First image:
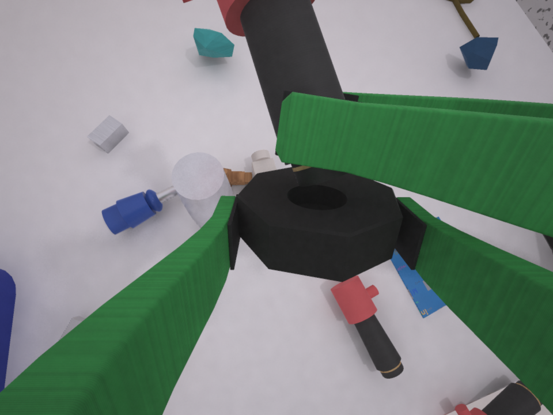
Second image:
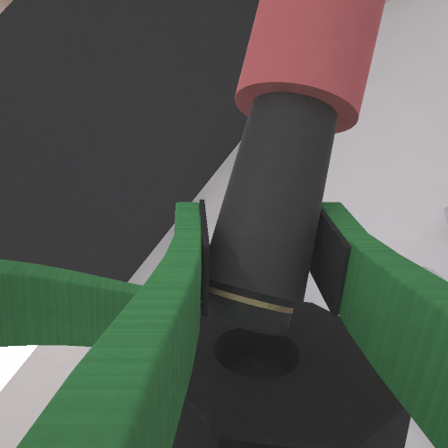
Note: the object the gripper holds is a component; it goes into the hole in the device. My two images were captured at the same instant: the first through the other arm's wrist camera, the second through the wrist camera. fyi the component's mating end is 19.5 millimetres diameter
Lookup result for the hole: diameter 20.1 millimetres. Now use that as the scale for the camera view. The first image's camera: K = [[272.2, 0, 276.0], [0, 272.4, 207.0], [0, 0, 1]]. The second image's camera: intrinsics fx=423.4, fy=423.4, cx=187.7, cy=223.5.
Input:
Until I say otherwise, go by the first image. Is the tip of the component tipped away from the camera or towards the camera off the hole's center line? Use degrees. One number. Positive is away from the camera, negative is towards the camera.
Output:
-13

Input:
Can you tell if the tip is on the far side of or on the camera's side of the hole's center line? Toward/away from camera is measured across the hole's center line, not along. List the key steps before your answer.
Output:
The first image: tip at [328, 176], hole at [316, 196]
The second image: tip at [242, 323], hole at [256, 350]
Let g be the gap along the axis, d the offset away from the first image's camera, and s the offset to the right in the first image
s ≈ 3.1 mm
In the first image it looks 6.5 mm out along the axis: 0.91 g + 0.41 d - 0.01 s = 6.5
In the second image it looks -3.4 mm across the axis (right is positive): 1.0 d + 0.07 s = -3.4
Solving: g = 8.8 mm, d = -3.6 mm
Answer: Camera's side

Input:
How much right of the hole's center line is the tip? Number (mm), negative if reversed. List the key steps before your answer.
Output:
Tip at [328, 176], hole at [316, 196]
Gap along the axis ≈ 8.8 mm
Pushed straight in, it lands at [325, 201]
Its miss has a component of 9.5 px right
Scale that way ≈ 3.07 px/mm
Offset = 9.5 / 3.07 = 3.1 mm
Answer: 3.1

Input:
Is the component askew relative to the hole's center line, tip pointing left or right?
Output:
Right
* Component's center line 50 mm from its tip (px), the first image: [272, 6]
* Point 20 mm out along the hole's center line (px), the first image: [322, 136]
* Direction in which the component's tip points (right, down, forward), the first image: [0.34, 0.92, 0.17]
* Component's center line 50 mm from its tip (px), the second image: [294, 110]
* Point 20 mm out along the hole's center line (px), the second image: [261, 271]
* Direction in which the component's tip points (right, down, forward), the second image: [-0.25, 0.96, -0.08]
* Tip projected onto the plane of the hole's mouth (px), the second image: [240, 357]

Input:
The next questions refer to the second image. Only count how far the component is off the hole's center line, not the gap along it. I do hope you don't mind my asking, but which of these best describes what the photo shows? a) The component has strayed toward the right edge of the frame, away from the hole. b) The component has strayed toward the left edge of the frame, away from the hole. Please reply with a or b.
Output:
b

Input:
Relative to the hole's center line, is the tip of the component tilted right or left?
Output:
Left
